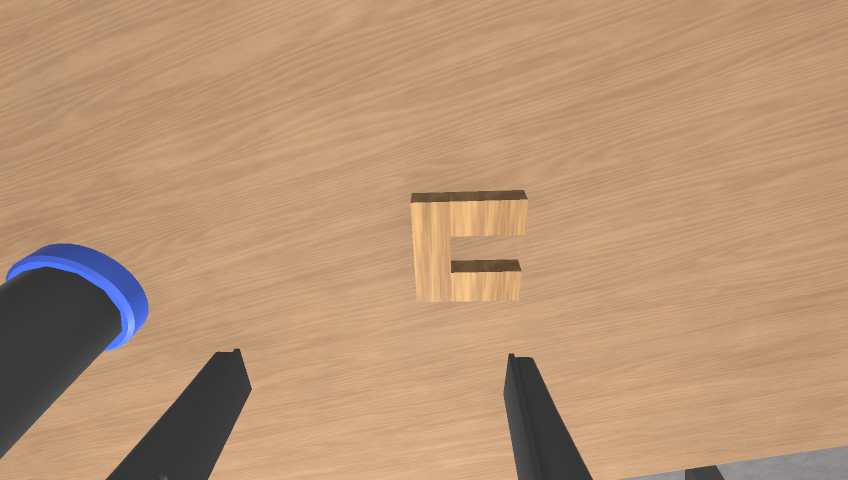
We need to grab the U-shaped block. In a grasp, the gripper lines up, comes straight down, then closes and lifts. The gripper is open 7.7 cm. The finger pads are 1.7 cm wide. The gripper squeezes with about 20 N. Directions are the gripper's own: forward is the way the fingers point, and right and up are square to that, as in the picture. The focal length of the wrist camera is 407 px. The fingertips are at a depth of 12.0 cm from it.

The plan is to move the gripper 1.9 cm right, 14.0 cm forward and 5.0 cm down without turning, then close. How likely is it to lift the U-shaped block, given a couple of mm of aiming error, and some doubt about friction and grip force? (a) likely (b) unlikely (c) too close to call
b

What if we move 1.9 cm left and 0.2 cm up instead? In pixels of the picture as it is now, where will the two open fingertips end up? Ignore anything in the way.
(181, 362) and (440, 367)

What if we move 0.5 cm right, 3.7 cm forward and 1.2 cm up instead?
(293, 267) and (506, 270)

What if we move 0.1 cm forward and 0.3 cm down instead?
(249, 374) and (504, 378)

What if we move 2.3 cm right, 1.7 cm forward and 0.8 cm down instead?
(338, 348) and (564, 352)
